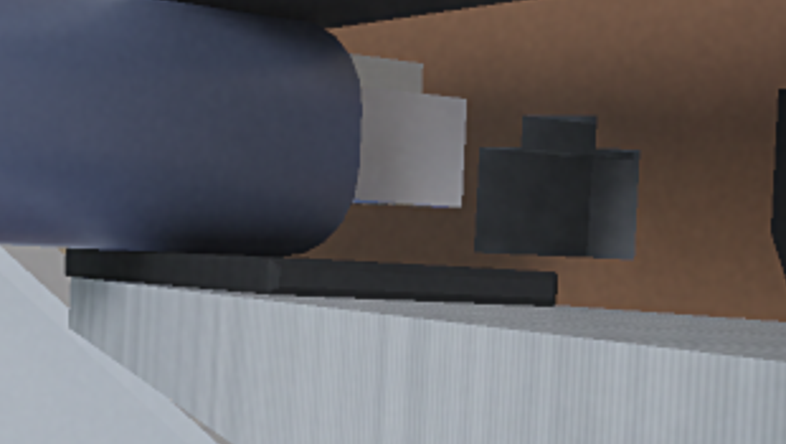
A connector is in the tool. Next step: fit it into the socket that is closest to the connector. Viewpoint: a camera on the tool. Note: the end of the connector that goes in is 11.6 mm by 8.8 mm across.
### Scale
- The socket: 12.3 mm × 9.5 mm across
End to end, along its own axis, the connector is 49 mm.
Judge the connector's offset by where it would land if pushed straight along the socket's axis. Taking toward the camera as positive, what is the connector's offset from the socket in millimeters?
-1.0 mm

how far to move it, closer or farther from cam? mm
closer, 1.0 mm

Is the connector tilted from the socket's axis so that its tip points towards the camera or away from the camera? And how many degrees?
0°

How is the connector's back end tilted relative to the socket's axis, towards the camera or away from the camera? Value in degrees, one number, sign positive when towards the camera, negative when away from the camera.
0

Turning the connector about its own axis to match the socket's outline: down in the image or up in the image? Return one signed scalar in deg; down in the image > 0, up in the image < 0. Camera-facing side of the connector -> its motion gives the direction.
0
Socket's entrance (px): [555, 202]
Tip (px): [387, 152]
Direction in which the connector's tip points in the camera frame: [0.70, 0.02, 0.71]
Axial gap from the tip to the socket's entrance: 18.7 mm
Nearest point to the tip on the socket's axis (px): [397, 189]
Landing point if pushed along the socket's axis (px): [545, 167]
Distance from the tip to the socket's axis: 2.5 mm
